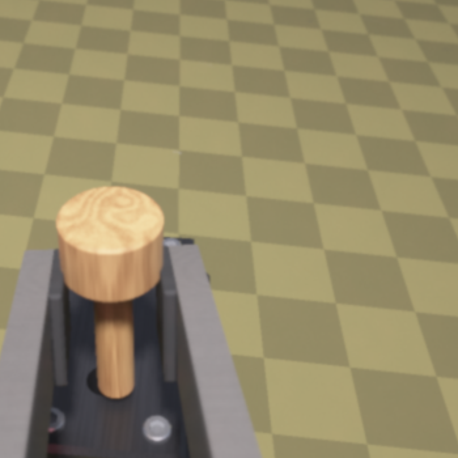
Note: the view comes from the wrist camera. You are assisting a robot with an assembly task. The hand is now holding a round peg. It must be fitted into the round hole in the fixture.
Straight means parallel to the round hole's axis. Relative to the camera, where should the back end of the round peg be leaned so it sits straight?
Toward the camera

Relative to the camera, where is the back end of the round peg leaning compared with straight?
Away from the camera

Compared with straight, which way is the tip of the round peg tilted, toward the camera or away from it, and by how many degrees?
Toward the camera, 1.9°

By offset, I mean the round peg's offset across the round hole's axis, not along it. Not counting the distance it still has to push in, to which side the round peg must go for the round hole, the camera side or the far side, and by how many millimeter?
To the far side, 2.4 mm.

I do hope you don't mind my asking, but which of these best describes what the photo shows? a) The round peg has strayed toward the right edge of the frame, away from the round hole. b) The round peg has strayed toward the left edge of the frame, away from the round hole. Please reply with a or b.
a
